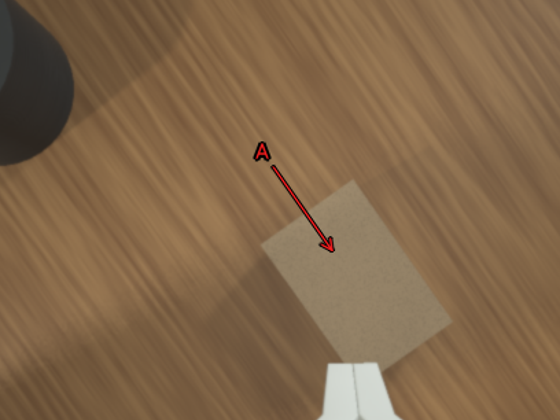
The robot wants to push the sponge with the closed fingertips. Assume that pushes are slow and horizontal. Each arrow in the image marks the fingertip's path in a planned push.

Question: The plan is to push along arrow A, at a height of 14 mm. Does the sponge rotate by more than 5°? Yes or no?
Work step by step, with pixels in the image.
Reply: The push goes from (273, 166) to (332, 250).
In the image, it goes mostly down.
The center of mass is at (355, 283).
The push's line passes through the center of mass.
Pushing down, through the center of mass, slides it with almost no turn.
Answer: No
